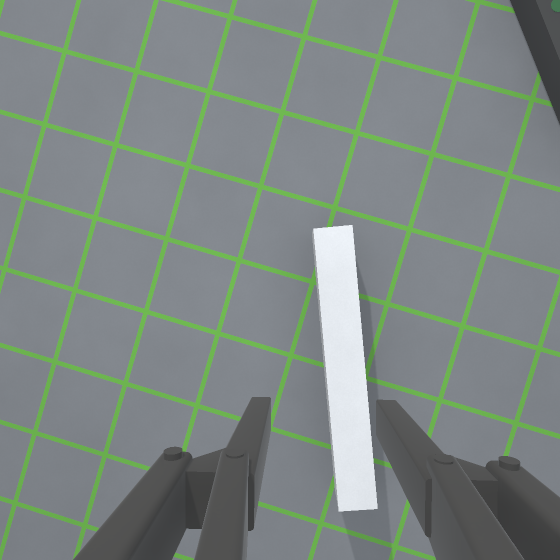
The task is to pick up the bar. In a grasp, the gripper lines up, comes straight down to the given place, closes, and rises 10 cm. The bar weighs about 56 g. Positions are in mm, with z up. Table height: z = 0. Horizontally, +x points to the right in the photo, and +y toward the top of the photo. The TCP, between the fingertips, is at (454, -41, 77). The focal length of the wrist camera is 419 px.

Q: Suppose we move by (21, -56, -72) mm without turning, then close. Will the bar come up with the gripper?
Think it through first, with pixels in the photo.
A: Open fingertips: (317, 472) and (389, 474)
Their height above the table: 5 mm
Way in: clear.
The fingers overlap it by 17 mm from their tips.
Width at the pads: 20 mm
Once gripped, the pads press on it about 5° from head-on.
Weight: about 56 g
Center of mass: (343, 364), 61 mm horizontally from the middle of where it's gripped
The pads can hold that.
Answer: Yes

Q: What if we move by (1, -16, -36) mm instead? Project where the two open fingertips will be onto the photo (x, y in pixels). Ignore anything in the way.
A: (278, 423) and (364, 425)

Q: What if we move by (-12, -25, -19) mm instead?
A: (246, 457) and (339, 460)

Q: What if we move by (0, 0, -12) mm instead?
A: (272, 405) and (370, 407)

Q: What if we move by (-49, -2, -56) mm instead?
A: (182, 381) and (258, 383)

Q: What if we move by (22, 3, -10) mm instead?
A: (329, 400) and (429, 403)

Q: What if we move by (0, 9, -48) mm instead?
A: (277, 363) and (357, 365)
